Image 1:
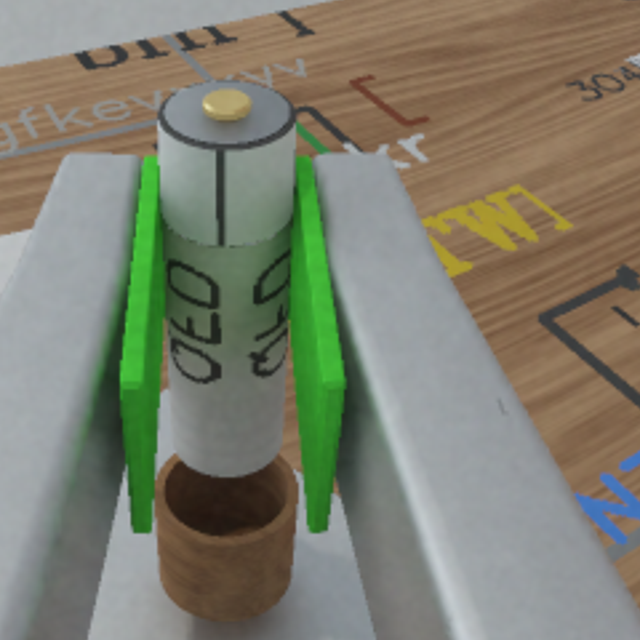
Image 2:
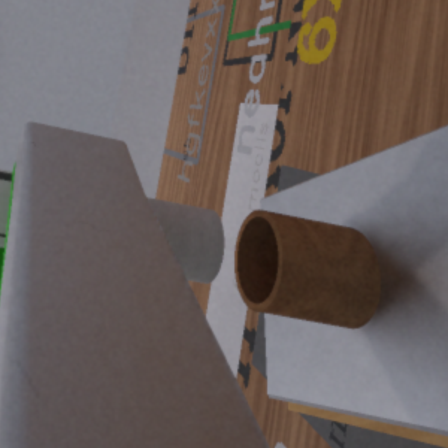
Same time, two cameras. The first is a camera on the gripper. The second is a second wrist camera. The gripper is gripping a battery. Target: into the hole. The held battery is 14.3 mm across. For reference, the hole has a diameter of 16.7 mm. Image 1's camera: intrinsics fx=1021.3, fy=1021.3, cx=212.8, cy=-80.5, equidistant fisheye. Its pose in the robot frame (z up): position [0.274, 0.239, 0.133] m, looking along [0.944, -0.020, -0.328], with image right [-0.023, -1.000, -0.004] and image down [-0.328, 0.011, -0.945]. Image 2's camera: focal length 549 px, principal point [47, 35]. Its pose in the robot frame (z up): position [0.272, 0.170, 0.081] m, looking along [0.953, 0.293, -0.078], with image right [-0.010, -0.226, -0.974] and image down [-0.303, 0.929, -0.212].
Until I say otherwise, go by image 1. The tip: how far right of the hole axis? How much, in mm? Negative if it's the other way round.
0.1
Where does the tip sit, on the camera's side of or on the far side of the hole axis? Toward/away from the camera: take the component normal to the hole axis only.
Far side
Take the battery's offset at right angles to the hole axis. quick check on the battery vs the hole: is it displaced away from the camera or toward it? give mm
away from the camera, 1.1 mm
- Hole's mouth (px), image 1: [226, 489]
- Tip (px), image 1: [227, 437]
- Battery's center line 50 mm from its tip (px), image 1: [227, 110]
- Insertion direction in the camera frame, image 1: [0.00, 0.94, 0.33]
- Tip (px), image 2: [210, 246]
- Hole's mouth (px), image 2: [256, 258]
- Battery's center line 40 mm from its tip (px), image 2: [17, 210]
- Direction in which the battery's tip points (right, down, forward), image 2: [0.98, 0.21, 0.08]
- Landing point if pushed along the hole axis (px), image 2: [254, 254]
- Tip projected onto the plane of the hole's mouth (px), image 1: [226, 483]
